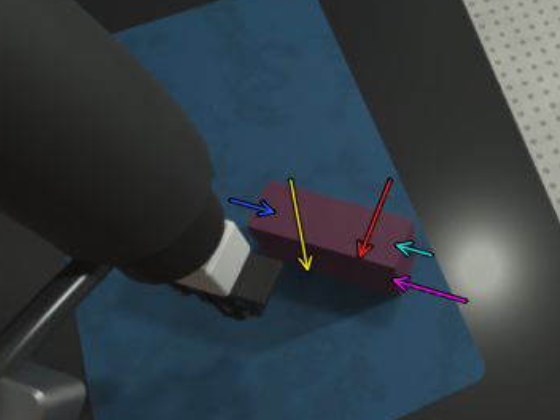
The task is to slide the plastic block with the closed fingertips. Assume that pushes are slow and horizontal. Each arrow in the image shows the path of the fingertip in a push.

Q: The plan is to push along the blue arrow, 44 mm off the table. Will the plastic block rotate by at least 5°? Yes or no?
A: No

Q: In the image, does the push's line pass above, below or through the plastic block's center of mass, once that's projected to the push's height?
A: Through it

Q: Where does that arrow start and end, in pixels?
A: From (230, 200) to (272, 211)
